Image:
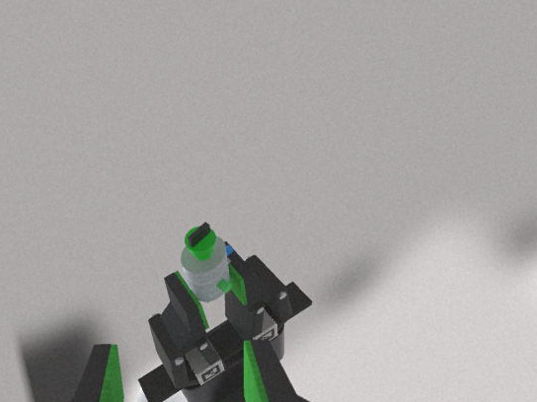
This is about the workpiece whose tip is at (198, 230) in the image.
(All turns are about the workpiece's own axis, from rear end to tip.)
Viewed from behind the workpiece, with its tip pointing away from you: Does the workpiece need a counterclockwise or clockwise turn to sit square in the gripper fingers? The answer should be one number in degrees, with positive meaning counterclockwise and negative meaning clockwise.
14
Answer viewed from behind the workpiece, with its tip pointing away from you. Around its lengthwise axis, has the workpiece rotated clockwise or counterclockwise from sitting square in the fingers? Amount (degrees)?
14 degrees clockwise
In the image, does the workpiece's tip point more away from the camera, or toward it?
Toward
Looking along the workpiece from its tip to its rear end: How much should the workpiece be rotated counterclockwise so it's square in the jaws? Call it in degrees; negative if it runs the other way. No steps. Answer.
-14
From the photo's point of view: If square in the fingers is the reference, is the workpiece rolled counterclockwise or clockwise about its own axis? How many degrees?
14 degrees counterclockwise
